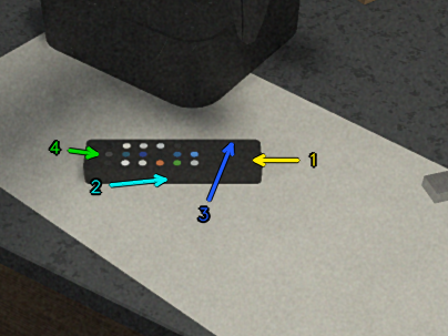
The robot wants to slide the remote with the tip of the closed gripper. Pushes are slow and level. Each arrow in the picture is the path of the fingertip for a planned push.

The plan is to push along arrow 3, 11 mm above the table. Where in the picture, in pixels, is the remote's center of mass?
(173, 161)

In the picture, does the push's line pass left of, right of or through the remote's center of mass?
Right of it

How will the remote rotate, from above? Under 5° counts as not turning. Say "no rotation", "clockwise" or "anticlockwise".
anticlockwise
